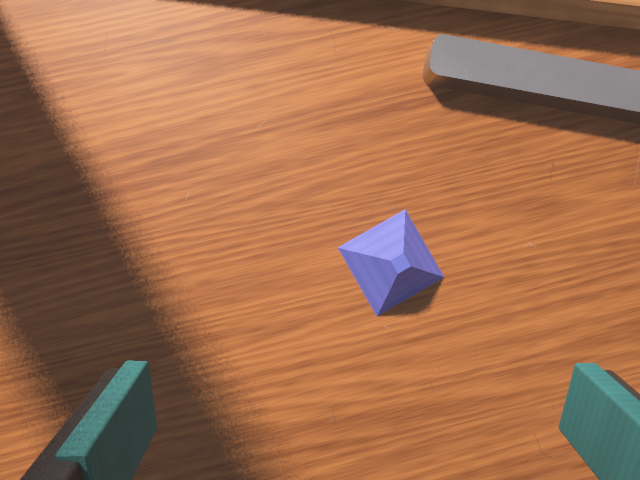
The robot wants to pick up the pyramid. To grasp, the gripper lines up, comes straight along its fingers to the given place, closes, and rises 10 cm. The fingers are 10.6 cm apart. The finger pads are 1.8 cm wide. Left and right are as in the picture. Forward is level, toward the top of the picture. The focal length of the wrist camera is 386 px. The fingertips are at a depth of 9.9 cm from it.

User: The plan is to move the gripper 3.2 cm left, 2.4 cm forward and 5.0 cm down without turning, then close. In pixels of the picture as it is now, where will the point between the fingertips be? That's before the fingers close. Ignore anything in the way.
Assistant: (262, 286)

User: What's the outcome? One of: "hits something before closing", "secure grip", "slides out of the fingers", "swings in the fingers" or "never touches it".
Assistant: hits something before closing
